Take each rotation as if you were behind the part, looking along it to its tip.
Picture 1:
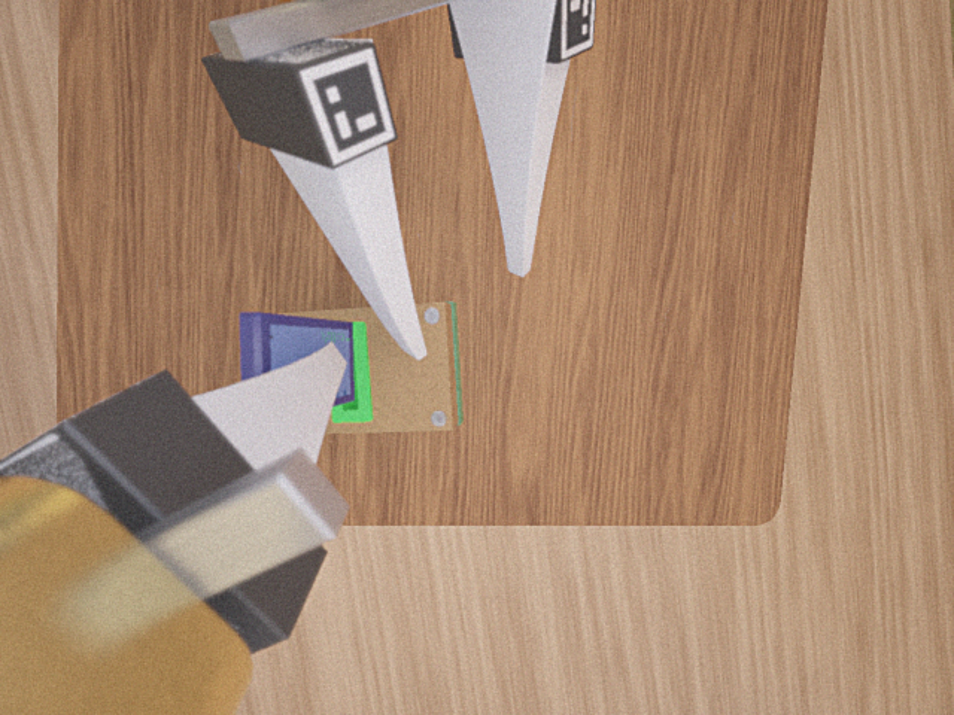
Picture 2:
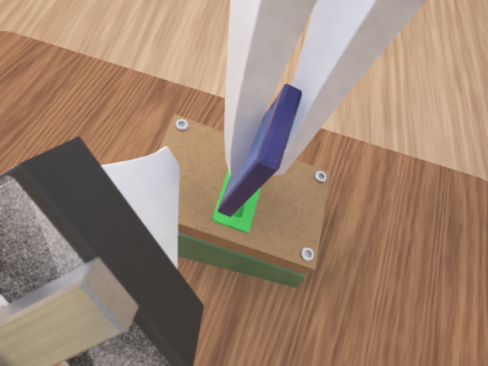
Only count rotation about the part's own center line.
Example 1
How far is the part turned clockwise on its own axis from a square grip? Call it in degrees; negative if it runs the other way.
+27.1
